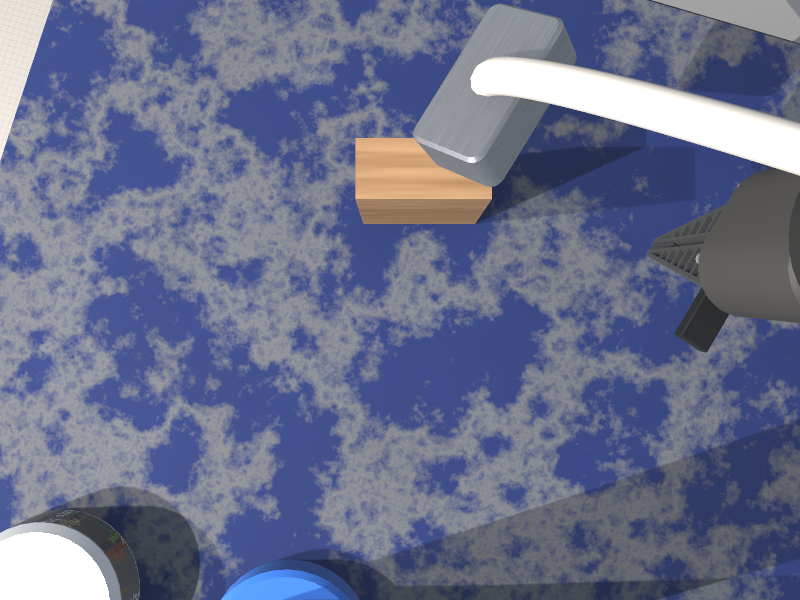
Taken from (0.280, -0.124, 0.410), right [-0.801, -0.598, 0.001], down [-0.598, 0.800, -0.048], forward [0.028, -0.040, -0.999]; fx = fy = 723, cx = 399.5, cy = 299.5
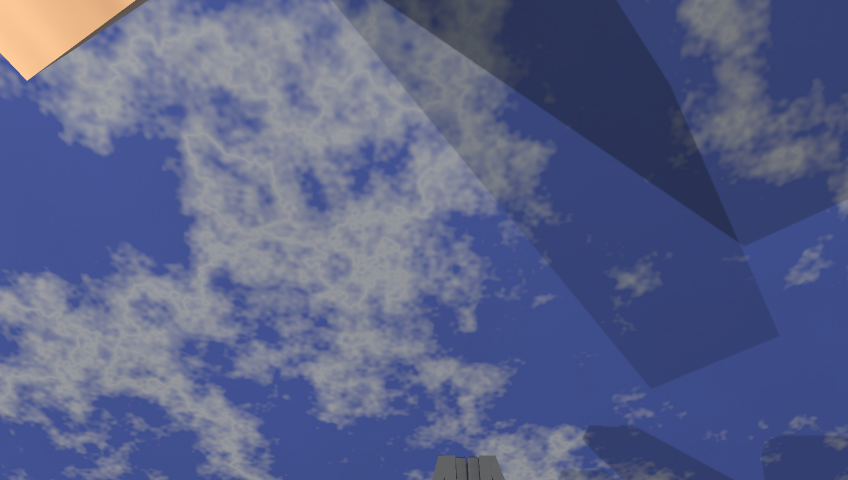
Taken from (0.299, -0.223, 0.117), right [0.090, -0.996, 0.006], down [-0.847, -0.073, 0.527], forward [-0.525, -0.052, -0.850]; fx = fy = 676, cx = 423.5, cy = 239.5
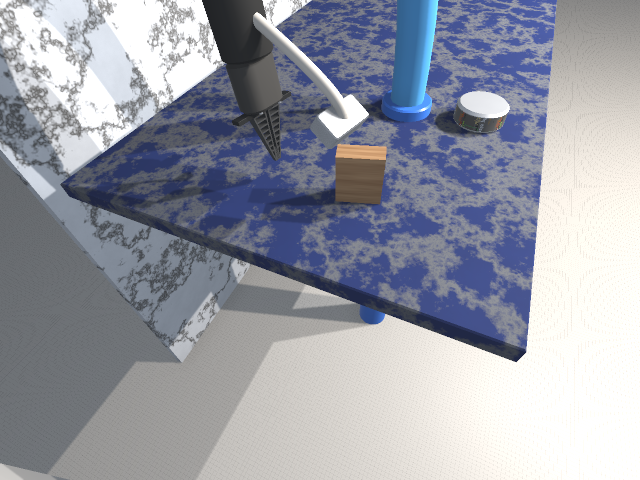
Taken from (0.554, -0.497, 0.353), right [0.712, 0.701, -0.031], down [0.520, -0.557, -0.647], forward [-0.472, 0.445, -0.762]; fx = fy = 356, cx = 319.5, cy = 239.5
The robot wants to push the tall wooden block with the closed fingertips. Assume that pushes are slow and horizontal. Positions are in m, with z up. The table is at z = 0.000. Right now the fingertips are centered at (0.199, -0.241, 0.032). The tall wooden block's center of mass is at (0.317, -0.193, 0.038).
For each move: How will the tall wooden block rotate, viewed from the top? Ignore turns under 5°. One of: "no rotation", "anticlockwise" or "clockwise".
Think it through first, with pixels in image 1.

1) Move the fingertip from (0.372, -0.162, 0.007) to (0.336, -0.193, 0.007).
Center of mass: (421, 185)
Path: (308, 183) to (391, 177)
Looking along the push, its line passes 0.012 m left of the center of mass.
Pushing on the left turns it clockwise.
Answer: clockwise
